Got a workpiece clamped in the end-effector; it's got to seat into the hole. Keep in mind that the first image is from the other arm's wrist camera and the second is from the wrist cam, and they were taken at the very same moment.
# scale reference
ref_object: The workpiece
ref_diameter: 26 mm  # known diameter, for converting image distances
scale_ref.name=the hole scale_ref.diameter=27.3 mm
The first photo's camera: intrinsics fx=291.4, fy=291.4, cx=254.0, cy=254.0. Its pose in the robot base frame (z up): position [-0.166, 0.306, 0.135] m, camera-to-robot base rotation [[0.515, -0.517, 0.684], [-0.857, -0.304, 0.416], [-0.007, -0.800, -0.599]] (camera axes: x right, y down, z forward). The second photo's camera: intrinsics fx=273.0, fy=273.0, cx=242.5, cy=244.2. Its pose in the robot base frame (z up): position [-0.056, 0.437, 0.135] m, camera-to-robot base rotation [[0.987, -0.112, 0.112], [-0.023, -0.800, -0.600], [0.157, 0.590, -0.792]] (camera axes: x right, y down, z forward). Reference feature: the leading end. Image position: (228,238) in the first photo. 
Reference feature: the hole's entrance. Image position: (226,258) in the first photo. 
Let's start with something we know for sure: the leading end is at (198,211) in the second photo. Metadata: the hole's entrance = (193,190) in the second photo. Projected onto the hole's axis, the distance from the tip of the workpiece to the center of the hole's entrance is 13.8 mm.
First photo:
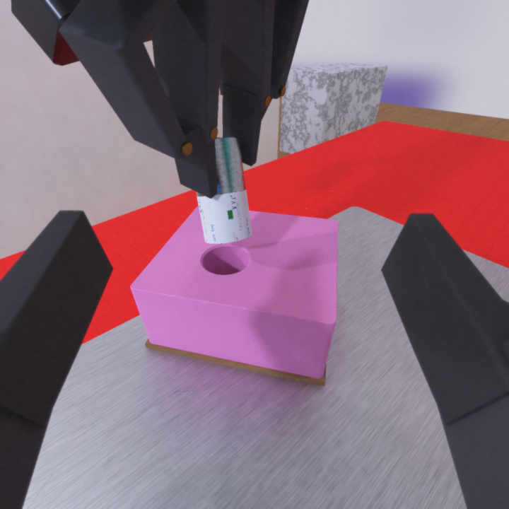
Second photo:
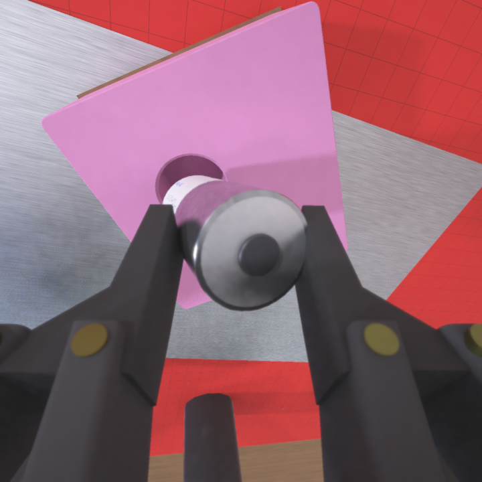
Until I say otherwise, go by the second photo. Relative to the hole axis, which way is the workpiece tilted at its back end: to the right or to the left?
right
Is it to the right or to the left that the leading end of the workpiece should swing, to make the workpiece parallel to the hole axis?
right
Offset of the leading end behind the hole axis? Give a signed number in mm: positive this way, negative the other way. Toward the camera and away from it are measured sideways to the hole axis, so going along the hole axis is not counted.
2.0
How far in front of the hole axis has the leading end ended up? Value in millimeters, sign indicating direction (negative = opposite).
-2.0
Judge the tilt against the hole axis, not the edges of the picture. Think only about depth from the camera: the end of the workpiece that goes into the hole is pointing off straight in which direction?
Away from the camera
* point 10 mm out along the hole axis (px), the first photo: (224,243)
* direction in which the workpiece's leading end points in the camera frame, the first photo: [0.13, 0.96, 0.26]
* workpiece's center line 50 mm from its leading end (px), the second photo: (257,254)
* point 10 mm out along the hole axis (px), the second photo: (194,202)
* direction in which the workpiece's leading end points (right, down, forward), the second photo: [-0.38, -0.28, 0.88]
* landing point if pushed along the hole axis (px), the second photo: (197,195)
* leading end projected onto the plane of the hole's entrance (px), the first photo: (230,258)
